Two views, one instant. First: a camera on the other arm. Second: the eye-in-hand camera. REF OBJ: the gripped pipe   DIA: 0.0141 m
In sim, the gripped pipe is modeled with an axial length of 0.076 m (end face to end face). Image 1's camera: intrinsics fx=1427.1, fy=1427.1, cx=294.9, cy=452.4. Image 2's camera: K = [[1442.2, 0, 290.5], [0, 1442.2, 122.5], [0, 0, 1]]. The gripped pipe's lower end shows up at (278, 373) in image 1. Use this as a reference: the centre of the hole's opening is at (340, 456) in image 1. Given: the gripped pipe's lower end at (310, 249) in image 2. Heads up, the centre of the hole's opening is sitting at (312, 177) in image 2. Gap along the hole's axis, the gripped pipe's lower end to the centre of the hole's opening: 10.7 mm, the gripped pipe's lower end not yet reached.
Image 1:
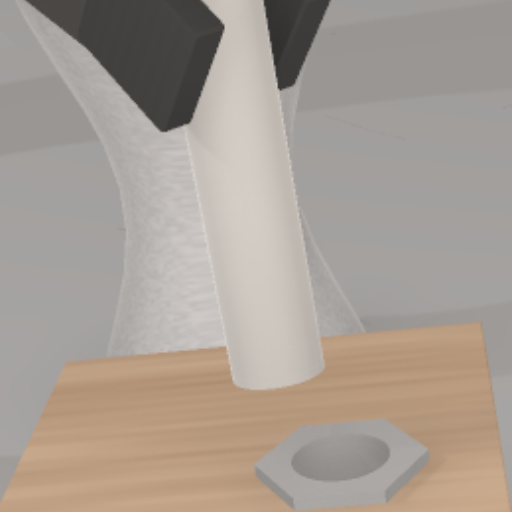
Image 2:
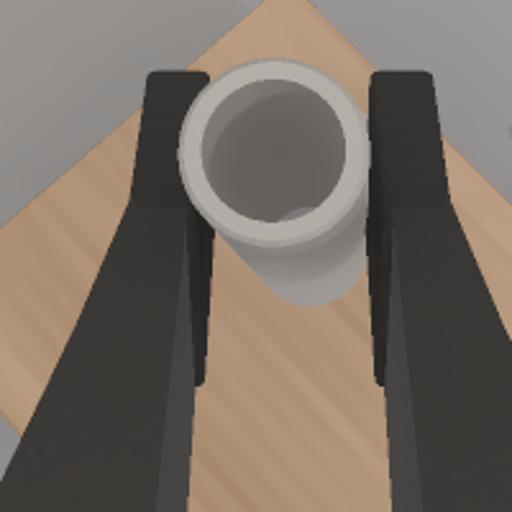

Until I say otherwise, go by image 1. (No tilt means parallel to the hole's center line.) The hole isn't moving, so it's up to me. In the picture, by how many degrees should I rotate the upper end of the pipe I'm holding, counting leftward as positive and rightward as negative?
-2°

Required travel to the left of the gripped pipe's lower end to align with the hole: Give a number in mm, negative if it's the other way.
-7.5

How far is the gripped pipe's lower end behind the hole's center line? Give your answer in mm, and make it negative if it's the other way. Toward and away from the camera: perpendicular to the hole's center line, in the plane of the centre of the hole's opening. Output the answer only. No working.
9.3

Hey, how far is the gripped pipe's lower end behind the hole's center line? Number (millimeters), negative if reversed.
9.3

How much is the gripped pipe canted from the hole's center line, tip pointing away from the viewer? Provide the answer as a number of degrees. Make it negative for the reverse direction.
-6

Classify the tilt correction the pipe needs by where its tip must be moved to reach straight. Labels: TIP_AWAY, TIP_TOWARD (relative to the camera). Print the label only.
TIP_AWAY
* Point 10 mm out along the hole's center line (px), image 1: (332, 396)
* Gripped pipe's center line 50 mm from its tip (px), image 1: (217, 34)
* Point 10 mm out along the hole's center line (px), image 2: (313, 158)
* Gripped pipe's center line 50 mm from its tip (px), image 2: (290, 196)
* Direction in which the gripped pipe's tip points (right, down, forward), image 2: [0.05, 0.18, 0.98]
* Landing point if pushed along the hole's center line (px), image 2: (309, 265)
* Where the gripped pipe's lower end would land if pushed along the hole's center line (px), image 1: (288, 435)
